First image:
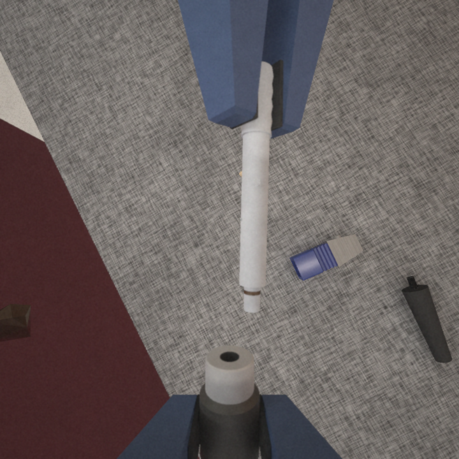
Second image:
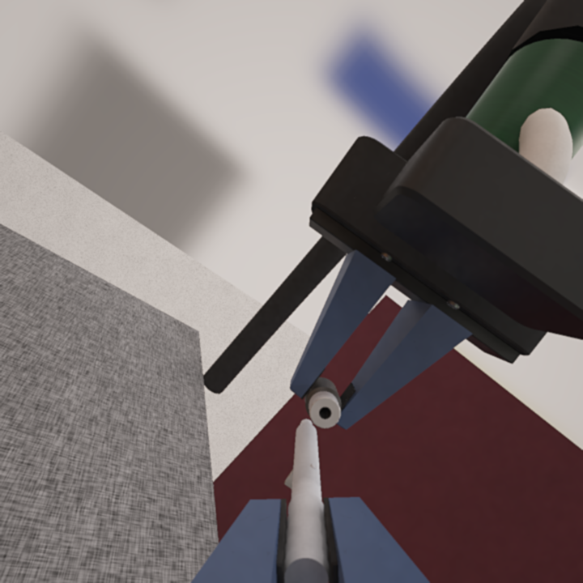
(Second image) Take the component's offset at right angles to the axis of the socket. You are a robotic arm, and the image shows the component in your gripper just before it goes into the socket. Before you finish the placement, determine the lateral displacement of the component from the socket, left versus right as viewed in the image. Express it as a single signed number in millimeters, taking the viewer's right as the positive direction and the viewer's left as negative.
-8.0 mm

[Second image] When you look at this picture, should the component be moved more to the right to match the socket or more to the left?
right

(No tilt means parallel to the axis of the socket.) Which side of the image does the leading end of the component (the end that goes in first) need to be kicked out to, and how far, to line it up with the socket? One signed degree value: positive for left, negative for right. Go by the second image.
2°

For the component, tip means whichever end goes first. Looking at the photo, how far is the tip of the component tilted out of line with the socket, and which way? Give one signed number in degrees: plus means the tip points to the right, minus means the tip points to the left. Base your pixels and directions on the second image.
2°
